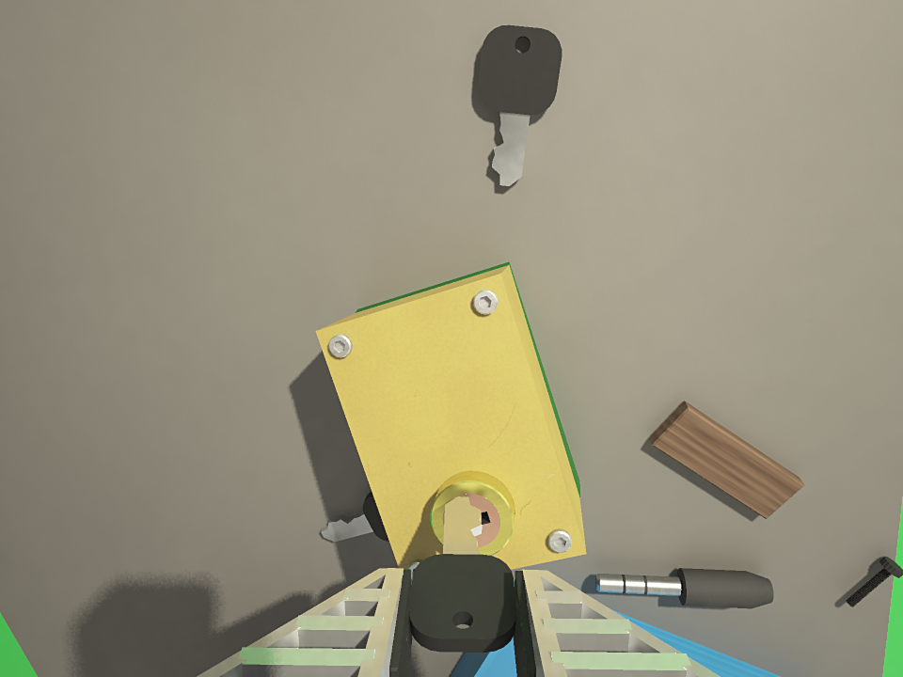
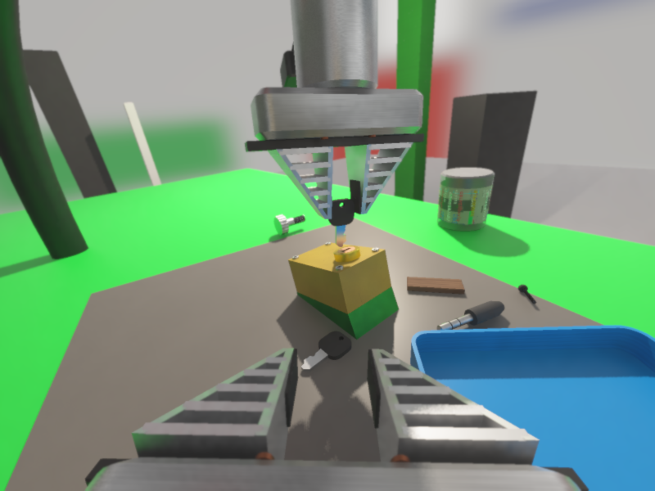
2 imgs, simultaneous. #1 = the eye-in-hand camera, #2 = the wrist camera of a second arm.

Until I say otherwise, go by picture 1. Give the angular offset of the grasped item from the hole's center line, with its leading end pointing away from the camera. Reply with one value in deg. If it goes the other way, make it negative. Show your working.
If it were straight, the grasped item would be seen about 27° from end-on
It's seen about 41° from end-on
Its rear end leans 41 - 27 = 14° away from the camera, so its leading end points toward the camera
=> -14
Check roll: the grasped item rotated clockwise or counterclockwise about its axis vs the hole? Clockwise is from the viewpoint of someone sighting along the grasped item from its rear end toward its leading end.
Clockwise
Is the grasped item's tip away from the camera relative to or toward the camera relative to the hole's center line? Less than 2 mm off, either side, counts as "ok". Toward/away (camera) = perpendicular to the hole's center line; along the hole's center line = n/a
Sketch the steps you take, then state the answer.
Picture 1: leading end at [463, 500], hole at [471, 520]
Picture 2: leading end at [340, 246], hole at [346, 249]
Let g be the gap along the axis, d the offset away from picture 1's camera, and s the offset to the right in picture 1
s ≈ -3.3 mm
In picture 1 it looks -4.0 mm out along the axis: 0.47 g + 0.88 d + 0.02 s = -4.0
In picture 2 it looks 3.8 mm out along the axis: 0.96 g - 0.29 d + 0.03 s = 3.8
Solving: g = 2.3 mm, d = -5.7 mm
=> Toward
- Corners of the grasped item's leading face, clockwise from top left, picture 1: [457, 496], [468, 496], [468, 505], [457, 505]
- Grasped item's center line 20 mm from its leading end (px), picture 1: [462, 562]
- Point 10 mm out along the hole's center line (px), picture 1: [466, 540]
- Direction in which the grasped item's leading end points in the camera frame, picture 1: [0.02, -0.43, 0.90]
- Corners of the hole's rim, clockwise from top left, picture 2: [340, 251], [349, 247], [351, 248], [343, 252]
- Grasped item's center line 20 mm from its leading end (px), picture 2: [341, 224]
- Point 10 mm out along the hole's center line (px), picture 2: [343, 238]
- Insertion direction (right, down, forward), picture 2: [0.22, 0.94, 0.26]
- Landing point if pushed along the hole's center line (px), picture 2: [341, 249]
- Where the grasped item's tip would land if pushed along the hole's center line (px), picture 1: [464, 496]
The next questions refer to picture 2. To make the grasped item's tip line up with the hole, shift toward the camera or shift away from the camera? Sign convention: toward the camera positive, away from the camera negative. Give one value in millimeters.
5.4
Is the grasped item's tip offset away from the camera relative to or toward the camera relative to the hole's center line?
Away
